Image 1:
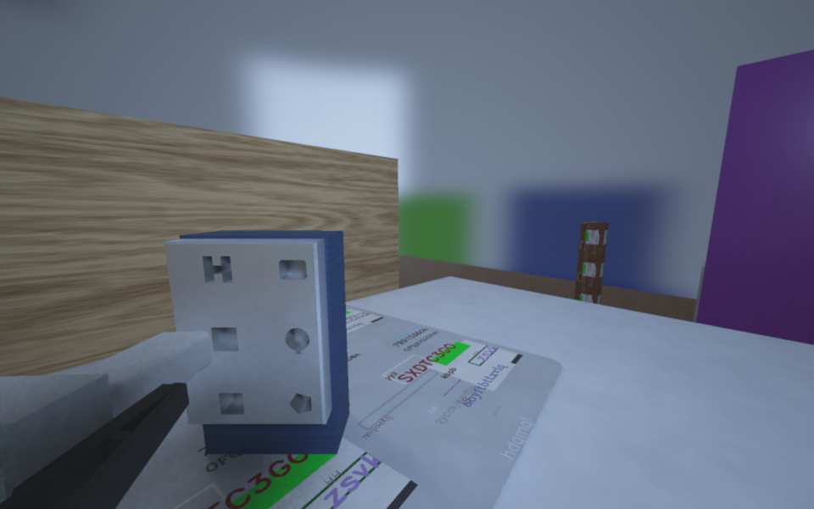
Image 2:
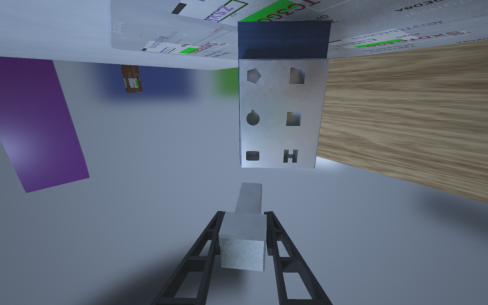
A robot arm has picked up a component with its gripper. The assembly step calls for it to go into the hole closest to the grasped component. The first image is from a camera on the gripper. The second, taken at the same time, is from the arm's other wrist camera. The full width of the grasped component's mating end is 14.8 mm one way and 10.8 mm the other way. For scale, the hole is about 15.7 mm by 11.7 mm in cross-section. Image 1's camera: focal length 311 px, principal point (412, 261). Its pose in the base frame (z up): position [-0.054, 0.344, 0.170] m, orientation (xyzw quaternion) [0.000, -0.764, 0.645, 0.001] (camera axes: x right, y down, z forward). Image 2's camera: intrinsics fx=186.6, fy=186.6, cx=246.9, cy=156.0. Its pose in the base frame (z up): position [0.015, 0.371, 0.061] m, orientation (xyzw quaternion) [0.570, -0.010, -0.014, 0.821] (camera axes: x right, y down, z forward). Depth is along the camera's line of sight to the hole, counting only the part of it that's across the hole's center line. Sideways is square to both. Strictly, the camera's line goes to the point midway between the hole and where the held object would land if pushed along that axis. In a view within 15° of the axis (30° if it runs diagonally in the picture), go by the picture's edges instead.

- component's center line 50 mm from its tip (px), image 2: (243, 249)
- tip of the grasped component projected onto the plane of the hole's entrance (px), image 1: (293, 281)
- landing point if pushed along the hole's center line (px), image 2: (252, 150)
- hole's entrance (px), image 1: (292, 269)
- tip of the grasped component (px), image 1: (186, 348)
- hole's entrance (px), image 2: (252, 155)
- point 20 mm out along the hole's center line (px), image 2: (252, 162)

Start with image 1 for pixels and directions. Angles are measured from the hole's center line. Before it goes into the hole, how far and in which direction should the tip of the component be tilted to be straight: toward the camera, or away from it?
5° toward the camera

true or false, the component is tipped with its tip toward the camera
false

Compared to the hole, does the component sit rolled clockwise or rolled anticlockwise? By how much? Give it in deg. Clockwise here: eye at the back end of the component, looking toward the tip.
0°
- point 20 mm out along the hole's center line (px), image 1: (278, 277)
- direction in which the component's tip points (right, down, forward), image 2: [0.10, -0.39, 0.91]

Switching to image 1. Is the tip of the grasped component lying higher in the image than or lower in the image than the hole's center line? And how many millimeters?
lower, 6.2 mm
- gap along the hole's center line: 87.3 mm
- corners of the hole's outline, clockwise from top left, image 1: (278, 259), (305, 259), (307, 279), (280, 279)
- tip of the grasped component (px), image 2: (251, 189)
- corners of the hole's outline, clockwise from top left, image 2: (245, 150), (259, 151), (259, 160), (245, 160)

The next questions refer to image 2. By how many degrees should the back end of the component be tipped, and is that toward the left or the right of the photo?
4°, toward the right.

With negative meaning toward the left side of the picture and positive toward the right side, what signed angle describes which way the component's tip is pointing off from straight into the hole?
+4°
